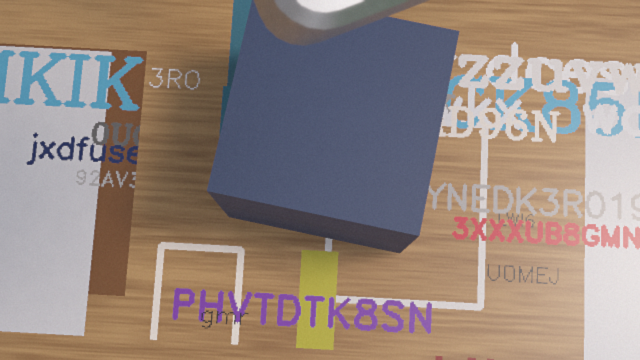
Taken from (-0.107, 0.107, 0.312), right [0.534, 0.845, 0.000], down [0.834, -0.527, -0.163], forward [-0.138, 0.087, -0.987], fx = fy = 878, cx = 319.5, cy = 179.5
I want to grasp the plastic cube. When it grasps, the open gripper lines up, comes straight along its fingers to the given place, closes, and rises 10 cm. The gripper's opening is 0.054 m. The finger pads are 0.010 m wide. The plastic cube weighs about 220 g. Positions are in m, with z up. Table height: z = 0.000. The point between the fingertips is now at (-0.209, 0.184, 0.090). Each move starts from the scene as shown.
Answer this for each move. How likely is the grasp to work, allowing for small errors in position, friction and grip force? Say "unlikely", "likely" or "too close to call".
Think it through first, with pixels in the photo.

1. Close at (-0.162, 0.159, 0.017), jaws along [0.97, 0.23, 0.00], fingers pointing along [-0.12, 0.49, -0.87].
Open fingertips: (305, 54) and (417, 160)
Their height above the table: 0.017 m
Way in: a finger hits the plastic cube at (378, 224).
Answer: unlikely

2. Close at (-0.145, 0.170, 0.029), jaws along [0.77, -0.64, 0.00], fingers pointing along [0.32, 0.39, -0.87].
Open fingertips: (409, 205) and (426, 47)
Their height above the table: 0.029 m
Way in: a finger hits the plastic cube at (334, 203).
Answer: unlikely
